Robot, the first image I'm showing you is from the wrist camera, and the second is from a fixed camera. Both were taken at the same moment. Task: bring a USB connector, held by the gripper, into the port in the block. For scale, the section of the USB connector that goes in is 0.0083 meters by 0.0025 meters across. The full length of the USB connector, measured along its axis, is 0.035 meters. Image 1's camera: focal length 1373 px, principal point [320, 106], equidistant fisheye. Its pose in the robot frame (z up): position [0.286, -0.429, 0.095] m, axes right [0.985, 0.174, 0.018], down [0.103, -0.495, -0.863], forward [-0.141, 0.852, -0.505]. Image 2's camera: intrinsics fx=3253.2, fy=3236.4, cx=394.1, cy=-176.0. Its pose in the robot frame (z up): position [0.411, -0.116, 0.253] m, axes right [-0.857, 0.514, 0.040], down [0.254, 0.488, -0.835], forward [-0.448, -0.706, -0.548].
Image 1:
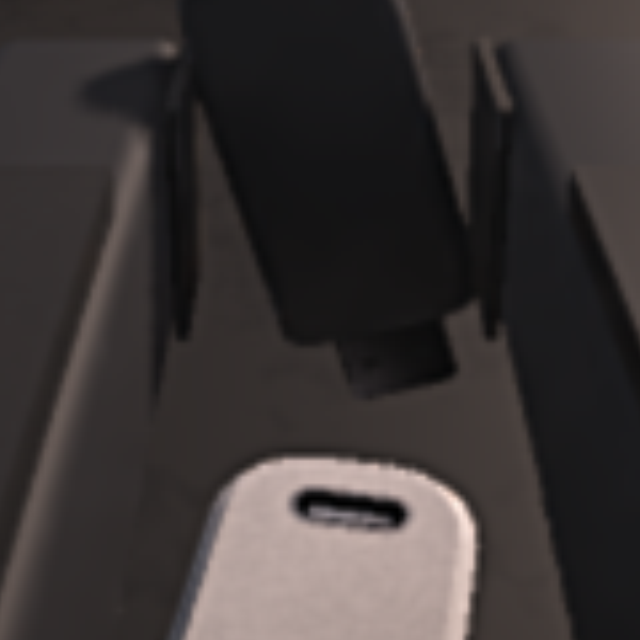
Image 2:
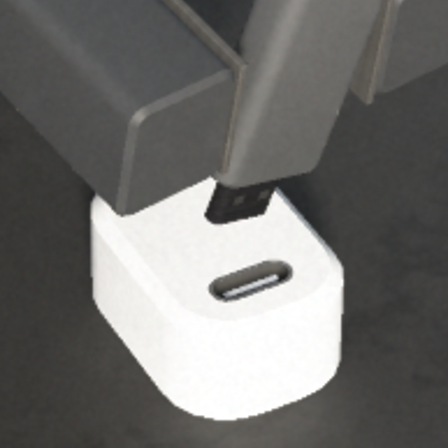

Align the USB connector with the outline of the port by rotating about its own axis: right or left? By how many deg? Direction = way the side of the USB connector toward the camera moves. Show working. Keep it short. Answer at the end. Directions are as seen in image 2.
Across its bottom, its midline runs from [227, 208] to [241, 221]
Matched to the port, that would run from [229, 207] to [240, 222]
So it's rolled about 10° right
=> left, 10 deg
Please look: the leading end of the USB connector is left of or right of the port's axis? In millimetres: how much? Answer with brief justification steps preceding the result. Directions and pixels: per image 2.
Bottom at [234, 215], port at [251, 280]
Gap along the axis ≈ 12.4 mm
Pushed straight in, it lands at [233, 302]
Its miss has a component of 17.6 px left
Scale that way ≈ 9.1 px/mm
Offset = 17.6 / 9.1 = 1.9 mm
=> left, 1.9 mm
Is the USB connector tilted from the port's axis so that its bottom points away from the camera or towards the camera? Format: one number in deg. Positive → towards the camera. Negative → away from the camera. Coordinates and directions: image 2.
6
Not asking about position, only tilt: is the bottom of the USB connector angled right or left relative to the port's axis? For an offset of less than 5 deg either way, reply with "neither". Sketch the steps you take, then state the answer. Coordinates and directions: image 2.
Bottom at [234, 215]
20 mm back along its center line: [293, 64]
If it were straight, that would be at [237, 67]
The difference has a component of 57.0 px right
At about 9.59 px/mm, that's 57.0 / 9.59 = 5.9 mm
Its rear end leans asin(5.9 / 20) = 17° that way, so its bottom points left
=> left
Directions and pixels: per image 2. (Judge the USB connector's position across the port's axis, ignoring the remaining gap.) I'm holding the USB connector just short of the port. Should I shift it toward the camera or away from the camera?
I should shift it away from the camera.
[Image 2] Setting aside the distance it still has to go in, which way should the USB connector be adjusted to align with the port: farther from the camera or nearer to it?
Farther
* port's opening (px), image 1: [350, 509]
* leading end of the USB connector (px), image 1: [405, 383]
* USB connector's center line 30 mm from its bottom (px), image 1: [292, 21]
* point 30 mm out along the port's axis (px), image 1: [365, 201]
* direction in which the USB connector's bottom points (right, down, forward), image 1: [0.28, 0.88, 0.39]
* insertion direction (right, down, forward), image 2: [-0.04, 0.84, 0.55]
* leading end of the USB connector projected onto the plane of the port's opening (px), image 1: [396, 496]
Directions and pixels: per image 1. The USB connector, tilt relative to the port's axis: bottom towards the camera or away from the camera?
towards
